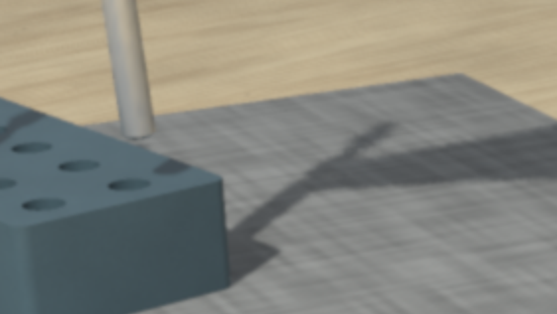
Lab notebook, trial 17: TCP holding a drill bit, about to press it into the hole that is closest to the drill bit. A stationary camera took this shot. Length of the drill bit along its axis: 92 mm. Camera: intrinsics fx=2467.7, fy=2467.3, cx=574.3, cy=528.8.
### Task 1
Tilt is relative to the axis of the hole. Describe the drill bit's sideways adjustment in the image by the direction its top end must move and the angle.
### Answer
Right, 3°
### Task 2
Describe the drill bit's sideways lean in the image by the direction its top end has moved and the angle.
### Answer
Left, 3°
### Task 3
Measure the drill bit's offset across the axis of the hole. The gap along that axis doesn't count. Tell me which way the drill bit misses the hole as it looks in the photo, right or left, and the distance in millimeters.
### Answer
Right, 3.3 millimeters
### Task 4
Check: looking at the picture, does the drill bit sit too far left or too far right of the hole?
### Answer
Too far right
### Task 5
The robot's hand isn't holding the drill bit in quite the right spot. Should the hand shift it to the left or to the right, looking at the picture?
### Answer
It should shift it to the left.
